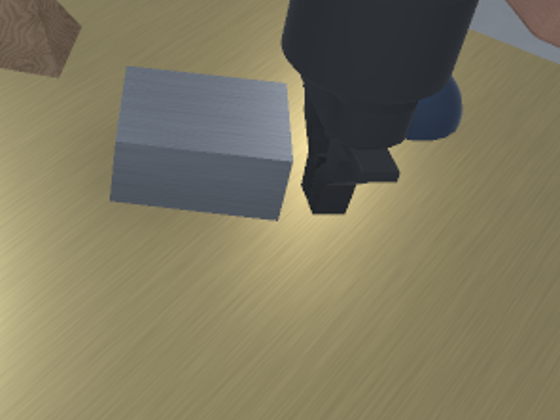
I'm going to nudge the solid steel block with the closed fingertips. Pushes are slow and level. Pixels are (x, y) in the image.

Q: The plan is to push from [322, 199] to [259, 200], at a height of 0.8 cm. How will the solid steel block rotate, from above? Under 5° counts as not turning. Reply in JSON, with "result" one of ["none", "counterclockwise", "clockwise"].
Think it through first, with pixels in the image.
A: In the image, it goes mostly left.
The center of mass is at [199, 140]. Projected to the push's height, it's at [197, 157].
The push's line passes below the center of mass.
Pushing left, below the center of mass, turns it clockwise.
Answer: {"result": "clockwise"}
